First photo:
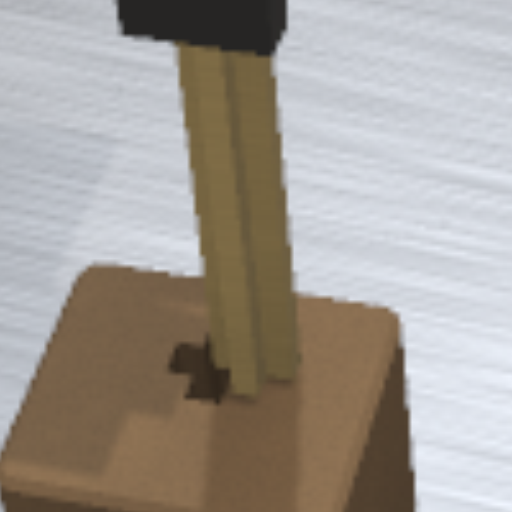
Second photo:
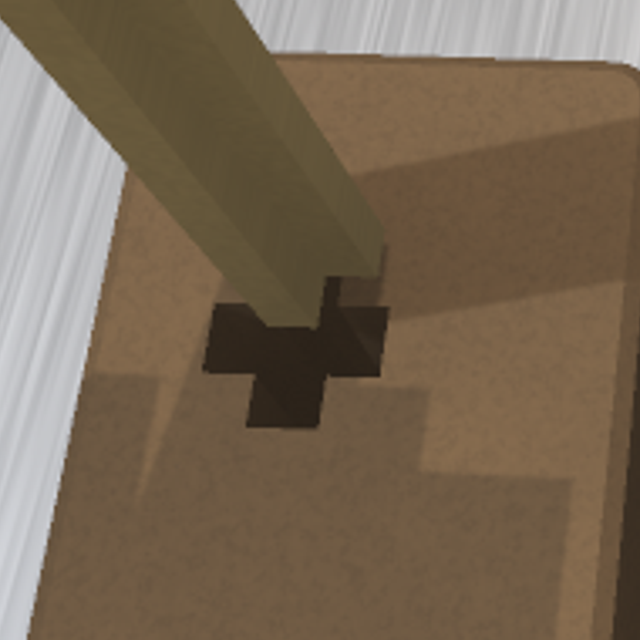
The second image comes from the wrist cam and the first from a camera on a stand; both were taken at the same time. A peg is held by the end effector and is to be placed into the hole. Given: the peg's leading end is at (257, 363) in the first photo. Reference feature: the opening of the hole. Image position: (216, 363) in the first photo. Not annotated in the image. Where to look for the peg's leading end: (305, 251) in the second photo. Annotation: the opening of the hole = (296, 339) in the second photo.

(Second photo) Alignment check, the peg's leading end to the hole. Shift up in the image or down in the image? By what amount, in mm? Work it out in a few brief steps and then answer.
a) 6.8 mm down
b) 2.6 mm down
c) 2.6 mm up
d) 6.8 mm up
Lower end at (305, 251), hole at (296, 339)
Gap along the axis ≈ 1.8 mm
Pushed straight in, it lands at (310, 258)
Its miss has a component of 81.9 px up in the image
Scale that way ≈ 11.99 px/mm
Offset = 81.9 / 11.99 = 6.8 mm
So: a

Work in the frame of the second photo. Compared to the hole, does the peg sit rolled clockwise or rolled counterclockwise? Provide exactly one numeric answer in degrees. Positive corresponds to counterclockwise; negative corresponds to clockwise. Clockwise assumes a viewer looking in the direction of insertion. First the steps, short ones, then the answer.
Across its lower end, its midline runs from (229, 250) to (381, 253)
Matched to the hole, that would run from (229, 250) to (381, 252)
So it's rolled about 0°
So: 0

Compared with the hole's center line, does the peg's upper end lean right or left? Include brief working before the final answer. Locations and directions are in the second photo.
Lower end at (305, 251)
30 mm back along its center line: (201, 113)
If it were straight, that would be at (219, 115)
The difference has a component of 19.0 px left
At about 14.01 px/mm, that's 19.0 / 14.01 = 1.4 mm
Its upper end leans asin(1.4 / 30) = 3° that way, so its lower end points right
So: left
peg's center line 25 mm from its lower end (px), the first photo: (245, 249)
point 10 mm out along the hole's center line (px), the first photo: (209, 321)
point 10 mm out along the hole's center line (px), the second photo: (269, 302)
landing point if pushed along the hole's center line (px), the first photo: (258, 370)

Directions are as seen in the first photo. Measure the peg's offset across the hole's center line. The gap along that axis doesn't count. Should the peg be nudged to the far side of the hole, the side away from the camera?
Yes

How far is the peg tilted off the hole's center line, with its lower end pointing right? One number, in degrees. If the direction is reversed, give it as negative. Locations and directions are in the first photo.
-1

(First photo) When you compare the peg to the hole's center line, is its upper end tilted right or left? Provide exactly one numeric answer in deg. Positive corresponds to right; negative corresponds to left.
1
